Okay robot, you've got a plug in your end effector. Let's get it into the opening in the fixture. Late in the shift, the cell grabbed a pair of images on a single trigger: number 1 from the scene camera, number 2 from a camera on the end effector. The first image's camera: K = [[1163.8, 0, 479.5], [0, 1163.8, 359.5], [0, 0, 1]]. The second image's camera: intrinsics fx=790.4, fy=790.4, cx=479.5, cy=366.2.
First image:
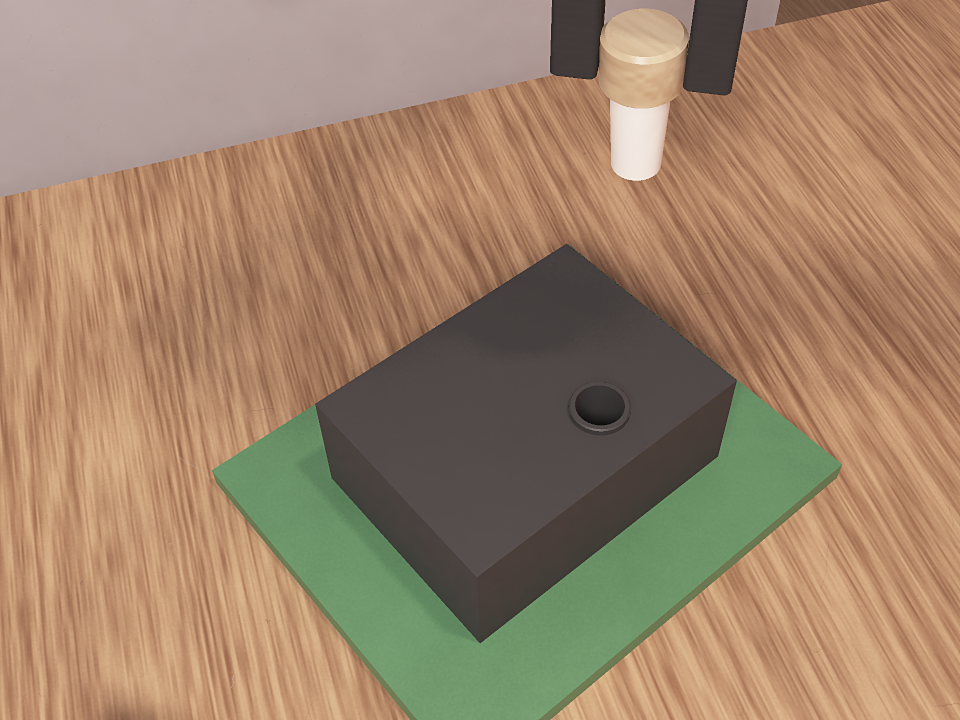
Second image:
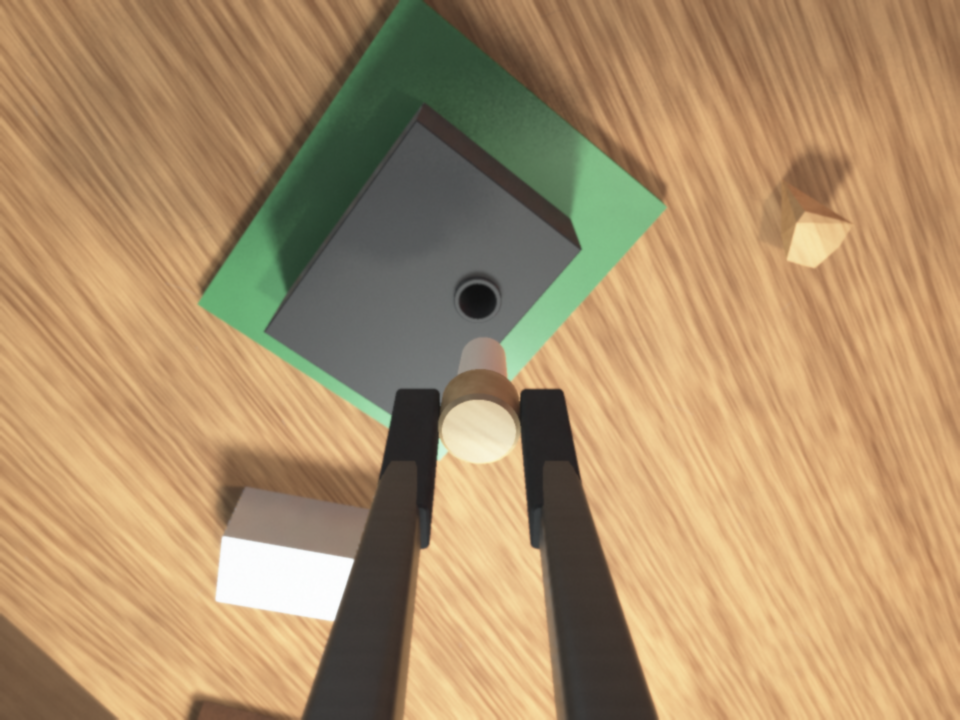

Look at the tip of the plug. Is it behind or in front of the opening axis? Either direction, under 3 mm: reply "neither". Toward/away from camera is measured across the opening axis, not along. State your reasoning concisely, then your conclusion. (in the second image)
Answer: The second image: tip at (483, 357), opening at (477, 301)
The first image: tip at (636, 163), opening at (599, 405)
Let g be the gap along the axis, d the offset away from the second image's camera, and s the offset to the right in the second image
s ≈ 1.7 mm
In the second image it looks 14.1 mm out along the axis: 0.37 g + 0.93 d - 0.01 s = 14.1
In the first image it looks 55.0 mm out along the axis: 0.6 g - 0.8 d - 0.06 s = 55.0
Solving: g = 73.2 mm, d = -14.0 mm
Answer: in front

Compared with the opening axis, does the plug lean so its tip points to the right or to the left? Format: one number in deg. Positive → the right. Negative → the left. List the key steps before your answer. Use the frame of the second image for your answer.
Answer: Tip at (483, 357)
30 mm back along its center line: (479, 418)
If it were straight, that would be at (484, 416)
The difference has a component of 4.5 px to the left
At about 4.55 px/mm, that's 4.5 / 4.55 = 1.0 mm
Its back end leans asin(1.0 / 30) = 2° that way, so its tip points to the right
Answer: 2

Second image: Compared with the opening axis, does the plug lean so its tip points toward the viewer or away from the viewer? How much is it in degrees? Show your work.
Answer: Tip at (483, 357)
30 mm back along its center line: (479, 418)
If it were straight, that would be at (484, 416)
The difference has a component of 2.4 px away from the viewer
At about 3.95 px/mm, that's 2.4 / 3.95 = 0.6 mm
Its back end leans asin(0.6 / 30) = 1° that way, so its tip points toward the viewer
Answer: toward, 1 degree
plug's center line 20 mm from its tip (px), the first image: (640, 92)
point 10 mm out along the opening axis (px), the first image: (602, 382)
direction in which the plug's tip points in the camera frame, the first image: [0.06, 0.61, 0.79]
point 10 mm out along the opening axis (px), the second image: (477, 312)
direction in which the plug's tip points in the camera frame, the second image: [0.03, -0.46, 0.89]
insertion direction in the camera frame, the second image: [0.00, -0.44, 0.90]
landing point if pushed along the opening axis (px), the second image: (482, 262)
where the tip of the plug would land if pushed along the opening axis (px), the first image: (613, 365)

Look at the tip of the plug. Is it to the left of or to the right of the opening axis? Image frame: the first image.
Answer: right

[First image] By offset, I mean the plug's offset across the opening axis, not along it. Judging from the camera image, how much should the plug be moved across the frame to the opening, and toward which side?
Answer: 2.6 mm toward the left
